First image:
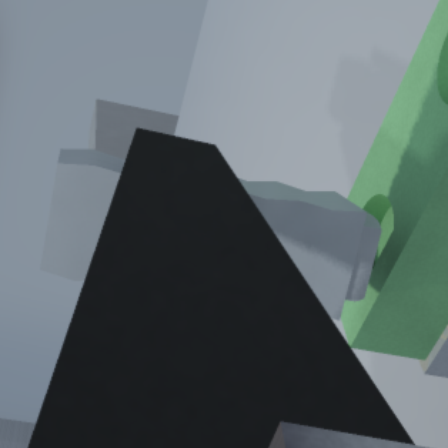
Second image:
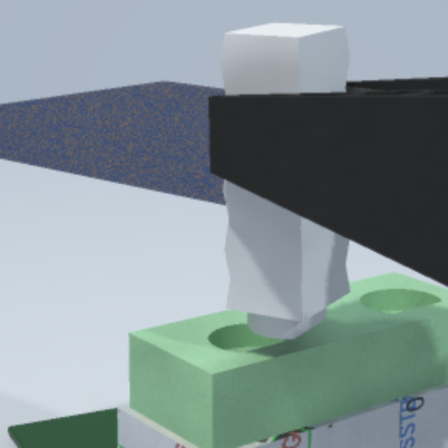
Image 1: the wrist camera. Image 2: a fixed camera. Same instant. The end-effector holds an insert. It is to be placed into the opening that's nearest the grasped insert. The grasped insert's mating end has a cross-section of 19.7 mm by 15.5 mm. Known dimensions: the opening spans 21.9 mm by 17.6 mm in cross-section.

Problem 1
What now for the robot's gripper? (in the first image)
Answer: Turn the insert 22.6° clockwise, as seen from its rear end. Shift the insert 4.4 mm up in the image and 10.4 mm away from the camera. Then slide it straight in.
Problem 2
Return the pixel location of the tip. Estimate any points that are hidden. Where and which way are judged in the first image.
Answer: (364, 257)
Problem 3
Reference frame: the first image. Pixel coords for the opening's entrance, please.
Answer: (371, 239)
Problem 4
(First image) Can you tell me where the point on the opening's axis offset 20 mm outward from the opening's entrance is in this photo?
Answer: (291, 224)
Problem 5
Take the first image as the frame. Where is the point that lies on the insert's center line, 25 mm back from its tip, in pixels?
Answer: (255, 239)
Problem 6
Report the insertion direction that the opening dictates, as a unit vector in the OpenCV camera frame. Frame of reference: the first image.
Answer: [0.97, 0.18, 0.14]
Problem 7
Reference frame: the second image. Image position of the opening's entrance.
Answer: (253, 337)
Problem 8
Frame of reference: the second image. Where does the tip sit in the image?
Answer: (289, 325)
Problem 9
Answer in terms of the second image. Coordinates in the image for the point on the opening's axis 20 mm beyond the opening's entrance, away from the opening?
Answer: (253, 257)
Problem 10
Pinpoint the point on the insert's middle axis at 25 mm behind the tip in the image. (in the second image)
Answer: (288, 222)
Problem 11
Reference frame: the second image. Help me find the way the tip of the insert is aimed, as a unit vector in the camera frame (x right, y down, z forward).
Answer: [0.01, 0.98, 0.22]
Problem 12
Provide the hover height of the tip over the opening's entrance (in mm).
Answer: 5.6 mm
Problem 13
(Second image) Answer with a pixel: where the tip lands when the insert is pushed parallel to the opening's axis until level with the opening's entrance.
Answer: (289, 348)
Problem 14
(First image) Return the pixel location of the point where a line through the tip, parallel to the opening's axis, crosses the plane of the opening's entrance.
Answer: (387, 262)
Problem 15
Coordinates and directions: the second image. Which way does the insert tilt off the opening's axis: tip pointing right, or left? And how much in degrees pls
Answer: Right, 1.2°
